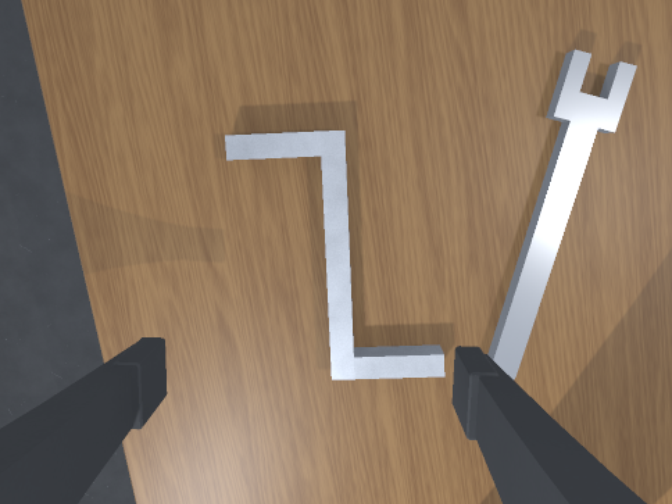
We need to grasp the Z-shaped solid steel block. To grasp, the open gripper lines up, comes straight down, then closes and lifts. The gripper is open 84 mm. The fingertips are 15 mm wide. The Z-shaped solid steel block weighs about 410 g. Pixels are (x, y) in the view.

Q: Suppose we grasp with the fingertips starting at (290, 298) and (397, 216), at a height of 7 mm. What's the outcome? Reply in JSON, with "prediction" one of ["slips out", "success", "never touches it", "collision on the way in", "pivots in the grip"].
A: {"prediction": "success"}
